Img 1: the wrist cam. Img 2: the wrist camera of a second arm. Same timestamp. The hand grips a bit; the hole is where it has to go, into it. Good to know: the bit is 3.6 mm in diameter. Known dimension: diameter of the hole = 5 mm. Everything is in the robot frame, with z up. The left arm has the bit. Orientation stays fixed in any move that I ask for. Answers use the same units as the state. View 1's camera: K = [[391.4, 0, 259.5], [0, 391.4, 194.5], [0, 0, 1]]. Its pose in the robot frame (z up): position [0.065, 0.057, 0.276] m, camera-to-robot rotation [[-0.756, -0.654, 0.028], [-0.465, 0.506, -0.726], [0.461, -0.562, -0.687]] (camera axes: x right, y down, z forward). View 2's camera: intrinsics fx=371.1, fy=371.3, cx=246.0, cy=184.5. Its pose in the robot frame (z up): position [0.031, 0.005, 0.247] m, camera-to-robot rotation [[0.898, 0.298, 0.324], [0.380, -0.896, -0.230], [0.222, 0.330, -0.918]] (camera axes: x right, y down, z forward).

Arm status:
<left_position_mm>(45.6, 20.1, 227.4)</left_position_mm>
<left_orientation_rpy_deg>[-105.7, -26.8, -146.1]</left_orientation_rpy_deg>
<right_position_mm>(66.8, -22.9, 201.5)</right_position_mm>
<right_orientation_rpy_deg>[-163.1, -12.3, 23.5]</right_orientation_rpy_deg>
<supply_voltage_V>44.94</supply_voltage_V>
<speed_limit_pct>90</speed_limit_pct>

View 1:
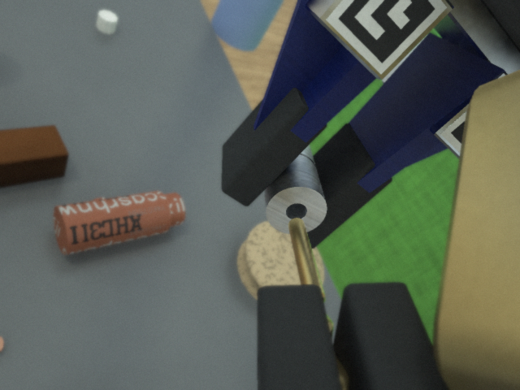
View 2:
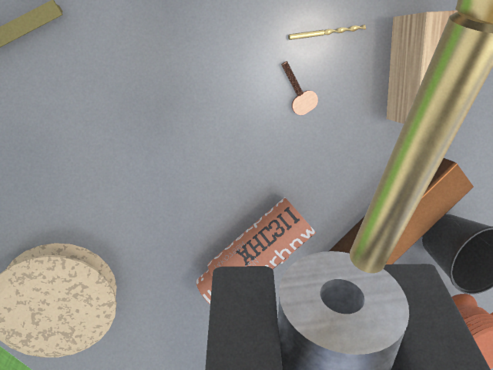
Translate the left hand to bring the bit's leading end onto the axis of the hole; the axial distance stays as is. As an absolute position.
(44.2, 19.6, 226.6)
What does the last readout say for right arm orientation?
[-163.1, -12.3, 23.5]
